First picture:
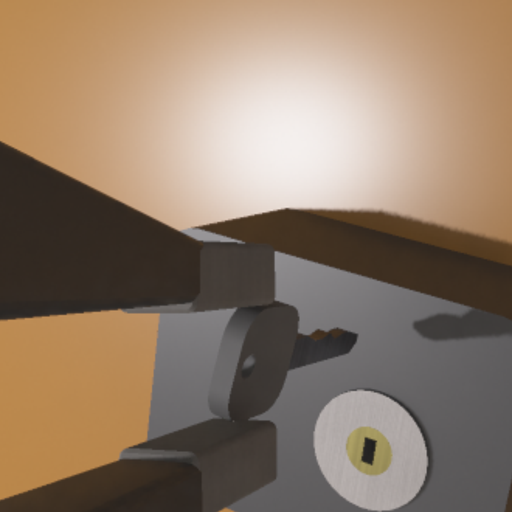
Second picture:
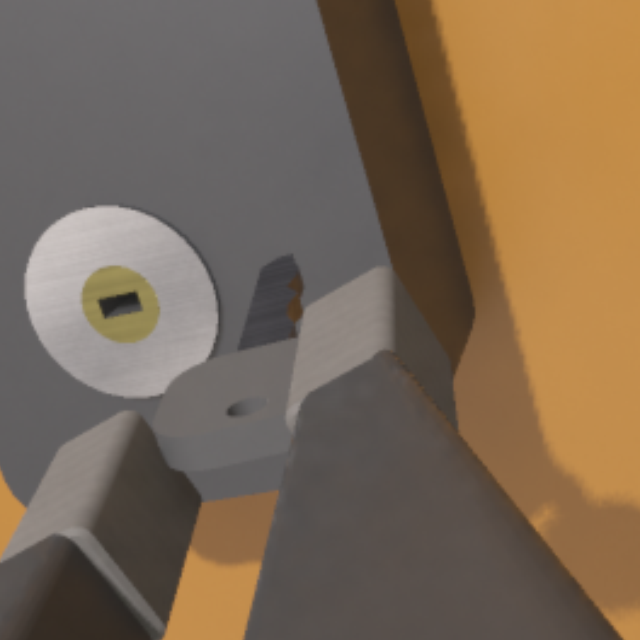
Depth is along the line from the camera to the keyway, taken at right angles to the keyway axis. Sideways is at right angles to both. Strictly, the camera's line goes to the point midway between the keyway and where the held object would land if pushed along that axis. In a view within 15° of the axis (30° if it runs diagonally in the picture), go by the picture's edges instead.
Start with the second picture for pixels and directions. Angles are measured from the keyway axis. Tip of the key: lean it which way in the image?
Right
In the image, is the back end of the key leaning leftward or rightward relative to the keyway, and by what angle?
Rightward, 11.3°
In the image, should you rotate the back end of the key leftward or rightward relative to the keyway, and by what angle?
Leftward, 11.3°
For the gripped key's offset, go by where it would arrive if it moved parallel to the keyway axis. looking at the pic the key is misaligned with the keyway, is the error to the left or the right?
to the right
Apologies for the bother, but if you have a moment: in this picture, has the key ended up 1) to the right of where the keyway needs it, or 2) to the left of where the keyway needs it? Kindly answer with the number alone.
1
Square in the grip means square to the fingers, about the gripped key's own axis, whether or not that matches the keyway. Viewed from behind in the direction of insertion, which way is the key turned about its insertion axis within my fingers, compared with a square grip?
Clockwise
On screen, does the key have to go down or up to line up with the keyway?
Down
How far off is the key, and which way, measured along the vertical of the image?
12 mm toward the top
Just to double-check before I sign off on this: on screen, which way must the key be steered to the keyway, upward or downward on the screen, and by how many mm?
Downward, 12 mm
